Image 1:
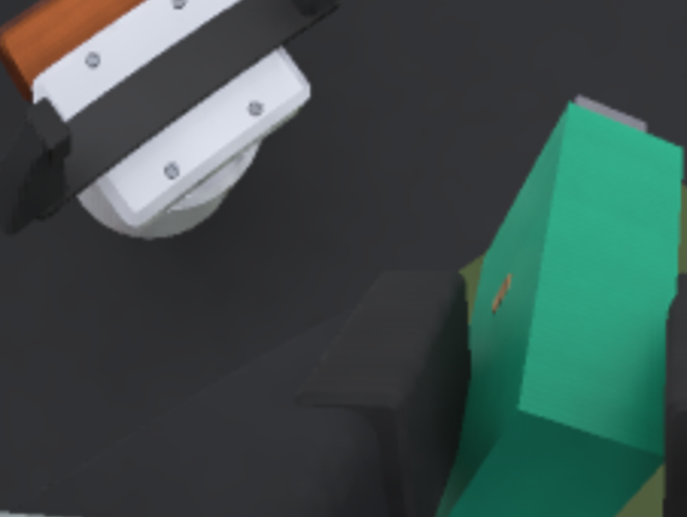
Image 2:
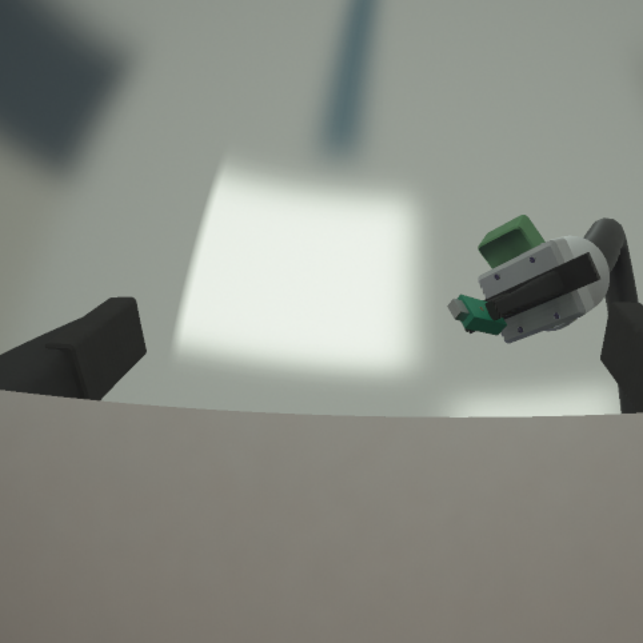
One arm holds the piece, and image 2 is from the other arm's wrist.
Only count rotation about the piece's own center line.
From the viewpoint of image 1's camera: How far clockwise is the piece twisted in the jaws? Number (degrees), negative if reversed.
26.3

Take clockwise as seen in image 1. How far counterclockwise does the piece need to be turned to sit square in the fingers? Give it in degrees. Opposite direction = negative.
26.3
